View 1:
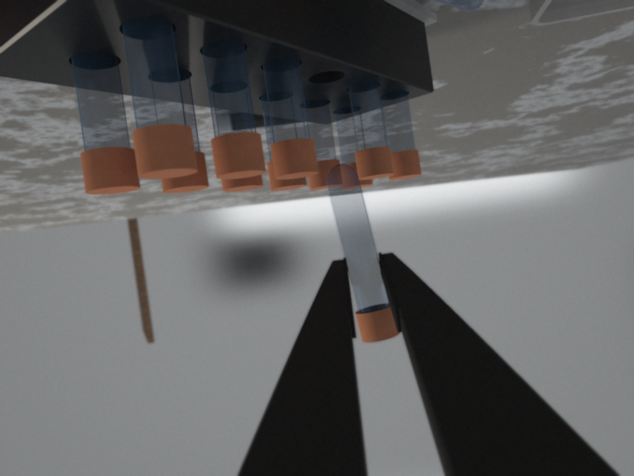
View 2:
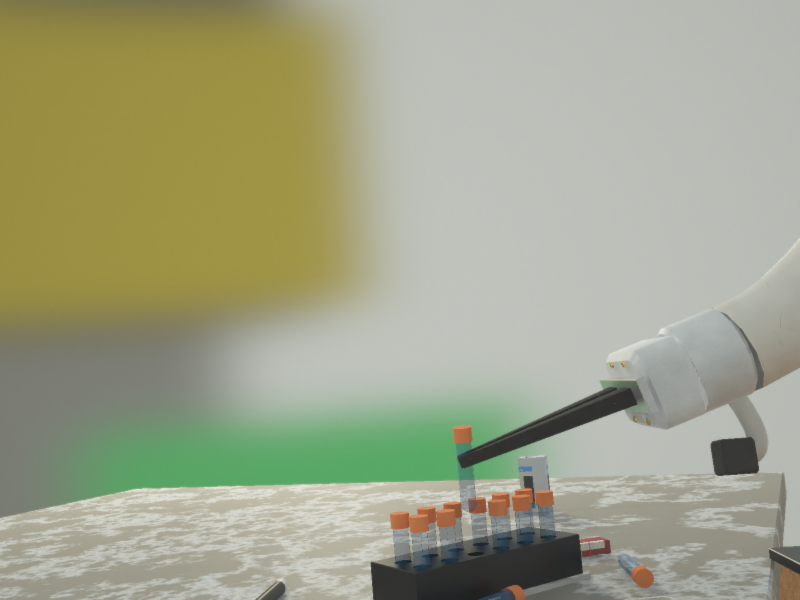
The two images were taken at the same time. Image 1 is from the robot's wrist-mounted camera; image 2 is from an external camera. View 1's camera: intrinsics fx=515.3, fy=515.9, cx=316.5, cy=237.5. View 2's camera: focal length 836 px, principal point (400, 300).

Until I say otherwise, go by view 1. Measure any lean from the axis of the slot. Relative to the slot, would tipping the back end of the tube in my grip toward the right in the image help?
No
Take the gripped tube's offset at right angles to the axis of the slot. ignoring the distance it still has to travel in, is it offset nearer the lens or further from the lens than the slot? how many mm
further from the lens, 2 mm
